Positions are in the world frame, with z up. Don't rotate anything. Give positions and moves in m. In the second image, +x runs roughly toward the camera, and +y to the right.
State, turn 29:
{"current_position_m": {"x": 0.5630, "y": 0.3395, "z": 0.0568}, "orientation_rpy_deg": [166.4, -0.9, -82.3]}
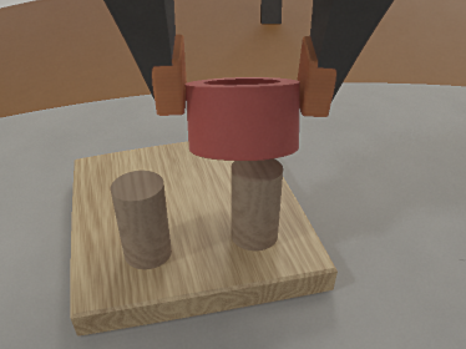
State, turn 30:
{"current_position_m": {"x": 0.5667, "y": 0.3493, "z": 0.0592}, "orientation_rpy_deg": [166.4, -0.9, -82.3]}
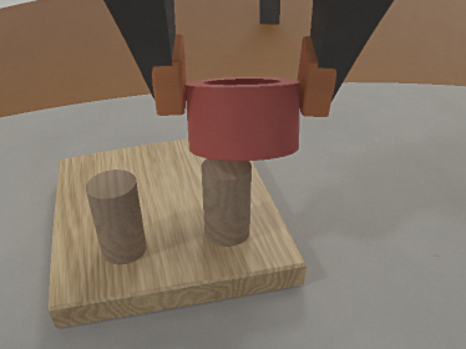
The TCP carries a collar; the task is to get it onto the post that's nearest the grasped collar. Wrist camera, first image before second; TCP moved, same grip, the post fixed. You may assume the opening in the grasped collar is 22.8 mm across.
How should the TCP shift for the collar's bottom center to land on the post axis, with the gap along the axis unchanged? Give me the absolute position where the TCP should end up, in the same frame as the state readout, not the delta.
{"x": 0.5661, "y": 0.3438, "z": 0.0592}
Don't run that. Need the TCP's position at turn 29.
{"x": 0.5630, "y": 0.3395, "z": 0.0568}
